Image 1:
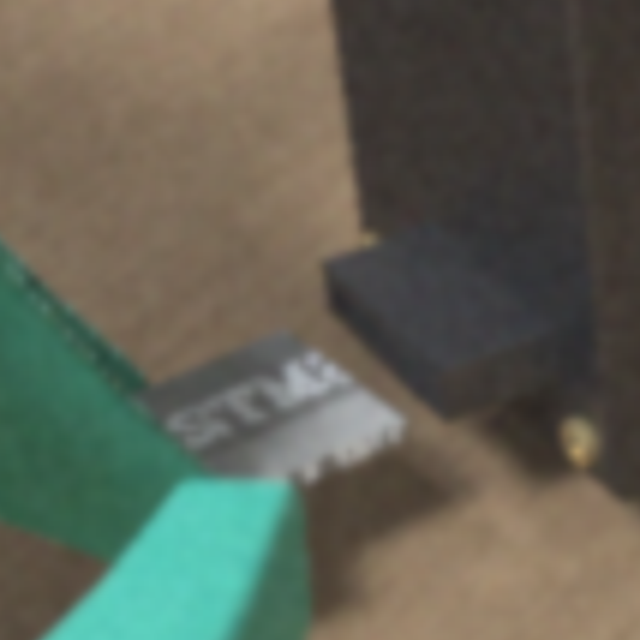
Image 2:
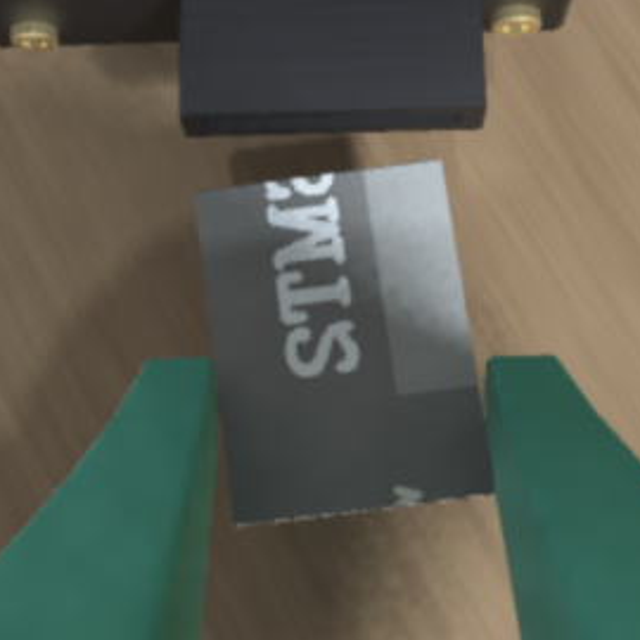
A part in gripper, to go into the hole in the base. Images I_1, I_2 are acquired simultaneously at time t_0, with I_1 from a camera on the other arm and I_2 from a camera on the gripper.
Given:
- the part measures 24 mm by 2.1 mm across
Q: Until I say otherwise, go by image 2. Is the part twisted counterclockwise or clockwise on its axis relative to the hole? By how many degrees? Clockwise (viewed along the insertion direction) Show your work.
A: Across its leading end, its midline runs from (194, 193) to (439, 161)
Matched to the hole, that would run from (194, 194) to (439, 160)
So it's rolled about 1° clockwise
Answer: 1° clockwise

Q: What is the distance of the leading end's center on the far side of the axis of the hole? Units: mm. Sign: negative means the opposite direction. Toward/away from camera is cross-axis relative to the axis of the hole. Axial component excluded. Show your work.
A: Image 2: leading end at (316, 177), hole at (331, 122)
Image 1: leading end at (343, 380), hole at (380, 340)
Let g be the gap along the axis, d the offset away from image 2's camera, and s the offset to the right in image 2
s ≈ -1.6 mm
In image 2 it looks 5.4 mm out along the axis: 0.95 g + 0.32 d = 5.4
In image 1 it looks 2.7 mm across the axis (down is positive): 0.83 d + 0.56 s = 2.7
Solving: g = 4.2 mm, d = 4.3 mm
Answer: 4.3

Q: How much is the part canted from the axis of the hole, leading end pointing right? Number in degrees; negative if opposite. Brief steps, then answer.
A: Leading end at (316, 177)
30 mm back along its center line: (361, 488)
If it were straight, that would be at (322, 490)
The difference has a component of 39.0 px right
At about 10.96 px/mm, that's 39.0 / 10.96 = 3.6 mm
Its rear end leans asin(3.6 / 30) = 7° that way, so its leading end points left
Answer: -7

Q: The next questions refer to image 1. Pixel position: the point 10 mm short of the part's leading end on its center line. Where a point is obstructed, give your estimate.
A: (264, 415)

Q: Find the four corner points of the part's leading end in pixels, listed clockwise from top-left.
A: (284, 327), (404, 418), (406, 435), (286, 343)

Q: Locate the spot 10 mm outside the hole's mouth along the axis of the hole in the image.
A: (296, 370)

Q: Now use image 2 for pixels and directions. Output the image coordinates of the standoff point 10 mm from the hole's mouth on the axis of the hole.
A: (334, 223)

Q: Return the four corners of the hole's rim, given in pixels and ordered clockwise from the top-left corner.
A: (203, 121), (462, 114), (460, 122), (205, 129)

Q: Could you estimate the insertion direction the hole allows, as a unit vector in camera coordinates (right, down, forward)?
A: [0.01, -0.95, 0.30]

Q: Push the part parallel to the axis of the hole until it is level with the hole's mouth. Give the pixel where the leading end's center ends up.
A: (316, 136)

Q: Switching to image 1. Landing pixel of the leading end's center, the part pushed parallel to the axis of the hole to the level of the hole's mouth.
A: (378, 367)

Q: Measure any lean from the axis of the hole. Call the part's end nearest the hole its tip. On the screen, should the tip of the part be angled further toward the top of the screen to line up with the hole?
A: No

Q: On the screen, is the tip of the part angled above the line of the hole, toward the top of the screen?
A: Yes

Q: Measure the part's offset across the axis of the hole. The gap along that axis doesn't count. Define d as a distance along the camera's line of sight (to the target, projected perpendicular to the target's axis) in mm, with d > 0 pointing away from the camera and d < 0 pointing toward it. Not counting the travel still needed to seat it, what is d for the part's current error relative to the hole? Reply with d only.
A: 3.7

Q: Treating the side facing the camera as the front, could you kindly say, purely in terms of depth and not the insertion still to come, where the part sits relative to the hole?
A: Behind it
